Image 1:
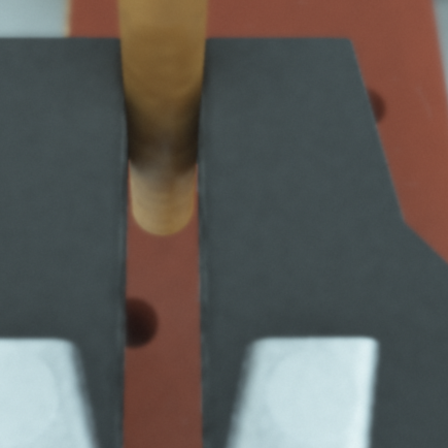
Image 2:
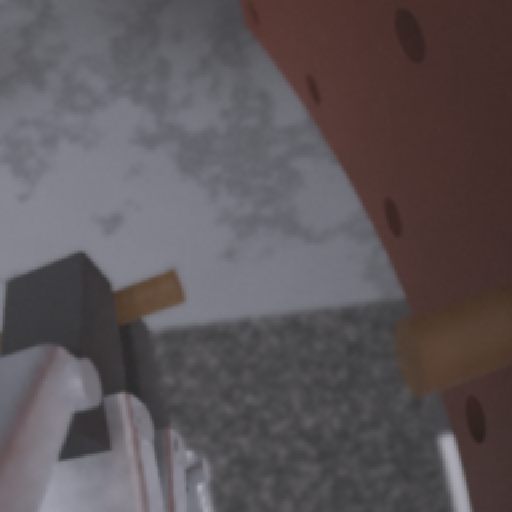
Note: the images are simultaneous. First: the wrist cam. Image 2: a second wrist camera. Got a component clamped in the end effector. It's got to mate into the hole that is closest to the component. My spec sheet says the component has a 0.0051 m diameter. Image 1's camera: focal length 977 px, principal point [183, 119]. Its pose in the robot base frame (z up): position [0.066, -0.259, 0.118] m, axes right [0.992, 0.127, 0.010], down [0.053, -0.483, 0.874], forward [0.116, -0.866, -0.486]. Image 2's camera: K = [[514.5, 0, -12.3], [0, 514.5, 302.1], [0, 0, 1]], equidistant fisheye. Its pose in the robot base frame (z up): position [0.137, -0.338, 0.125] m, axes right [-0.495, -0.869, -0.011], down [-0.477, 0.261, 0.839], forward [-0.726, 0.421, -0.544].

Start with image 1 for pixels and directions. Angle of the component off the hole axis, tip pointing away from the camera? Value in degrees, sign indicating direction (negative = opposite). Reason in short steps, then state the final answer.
If it were straight, the component would be seen about 25° from end-on
It's seen about 24° from end-on
Its rear end leans 25 - 24 = 1° toward the camera, so its tip points away from the camera
So: 1
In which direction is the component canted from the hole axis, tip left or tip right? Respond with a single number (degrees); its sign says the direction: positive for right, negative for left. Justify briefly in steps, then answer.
Tip at [162, 206]
20 mm back along its center line: [162, 82]
If it were straight, that would be at [196, 82]
The difference has a component of 31.8 px left
At about 15.34 px/mm, that's 31.8 / 15.34 = 2.1 mm
Its rear end leans asin(2.1 / 20) = 6° that way, so its tip points right
So: 6
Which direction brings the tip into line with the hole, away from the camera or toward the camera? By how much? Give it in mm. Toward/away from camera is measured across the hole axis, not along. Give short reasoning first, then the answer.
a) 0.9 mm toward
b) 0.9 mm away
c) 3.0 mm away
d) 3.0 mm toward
Image 1: tip at [162, 206], hole at [132, 322]
Image 2: tip at [179, 285], hole at [392, 217]
Let g be the gap along the axis, d the offset away from image 1's camera, and s the offset to the right in image 1
s ≈ -0.1 mm
In image 1 it looks 9.7 mm out along the axis: 0.31 g + 0.95 d = 9.7
In image 2 it looks 31.5 mm out along the axis: 0.93 g + 0.12 d - 0.34 s = 31.5
Solving: g = 33.9 mm, d = -0.9 mm
So: b
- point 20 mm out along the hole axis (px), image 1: [150, 259]
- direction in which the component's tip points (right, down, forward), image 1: [-0.02, 0.48, 0.88]
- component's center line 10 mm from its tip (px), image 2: [116, 308]
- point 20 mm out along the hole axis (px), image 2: [269, 254]
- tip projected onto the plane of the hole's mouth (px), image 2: [394, 222]
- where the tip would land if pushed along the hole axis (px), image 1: [130, 328]
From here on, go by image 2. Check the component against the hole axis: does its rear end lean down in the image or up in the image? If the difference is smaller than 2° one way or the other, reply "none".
down
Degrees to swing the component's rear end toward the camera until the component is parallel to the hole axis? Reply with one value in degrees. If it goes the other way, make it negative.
5
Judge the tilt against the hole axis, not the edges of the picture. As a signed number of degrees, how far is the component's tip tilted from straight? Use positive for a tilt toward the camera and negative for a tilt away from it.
+5°
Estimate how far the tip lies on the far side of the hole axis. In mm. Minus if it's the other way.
-0.1
